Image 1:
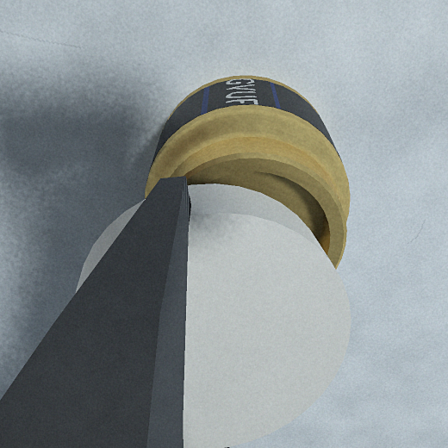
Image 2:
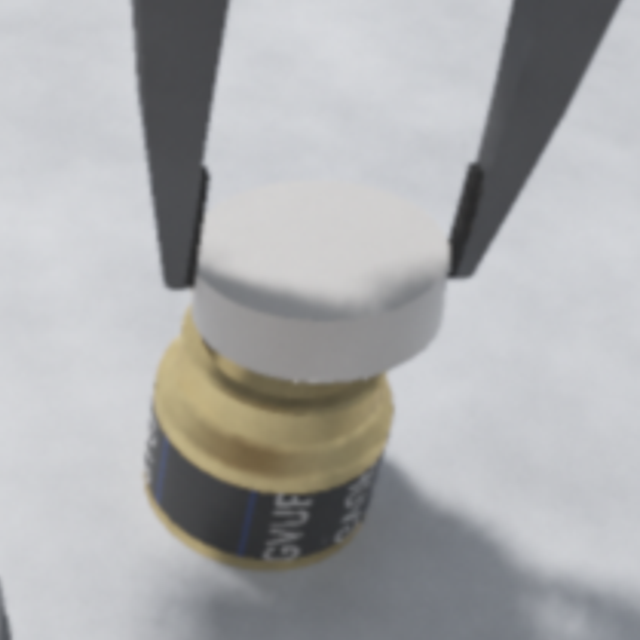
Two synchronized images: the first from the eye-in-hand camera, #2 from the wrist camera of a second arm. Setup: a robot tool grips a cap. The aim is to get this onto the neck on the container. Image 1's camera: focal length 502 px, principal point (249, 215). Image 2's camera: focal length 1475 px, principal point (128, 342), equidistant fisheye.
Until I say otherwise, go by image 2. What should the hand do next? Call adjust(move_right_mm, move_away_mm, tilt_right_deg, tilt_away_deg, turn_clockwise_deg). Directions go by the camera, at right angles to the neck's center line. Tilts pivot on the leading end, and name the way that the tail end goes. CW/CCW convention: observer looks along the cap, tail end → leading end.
adjust(-4.9, 8.5, 9, -5, 0)
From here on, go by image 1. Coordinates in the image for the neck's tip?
(250, 244)
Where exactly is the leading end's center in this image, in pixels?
(207, 300)
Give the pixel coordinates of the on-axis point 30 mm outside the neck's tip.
(256, 334)
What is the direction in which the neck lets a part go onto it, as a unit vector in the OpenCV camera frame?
[-0.04, -0.51, 0.86]
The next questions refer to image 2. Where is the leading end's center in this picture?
(317, 305)
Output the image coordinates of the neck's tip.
(287, 336)
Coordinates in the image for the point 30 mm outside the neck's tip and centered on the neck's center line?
(309, 227)
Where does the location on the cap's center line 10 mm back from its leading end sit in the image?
(318, 264)
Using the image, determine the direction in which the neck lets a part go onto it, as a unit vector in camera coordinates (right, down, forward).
[-0.08, 0.73, 0.68]
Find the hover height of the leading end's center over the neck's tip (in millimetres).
17.4
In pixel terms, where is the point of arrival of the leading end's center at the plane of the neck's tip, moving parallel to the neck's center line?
(304, 367)
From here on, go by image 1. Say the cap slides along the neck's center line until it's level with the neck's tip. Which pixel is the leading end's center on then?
(210, 252)
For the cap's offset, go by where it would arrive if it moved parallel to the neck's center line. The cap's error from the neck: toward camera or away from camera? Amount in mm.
Away from camera, 2.3 mm.
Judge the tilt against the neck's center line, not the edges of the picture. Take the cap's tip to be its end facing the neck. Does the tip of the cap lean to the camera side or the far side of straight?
It leans to the far side, by 7°.
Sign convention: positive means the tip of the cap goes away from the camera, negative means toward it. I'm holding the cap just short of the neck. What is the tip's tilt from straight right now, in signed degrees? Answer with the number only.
7
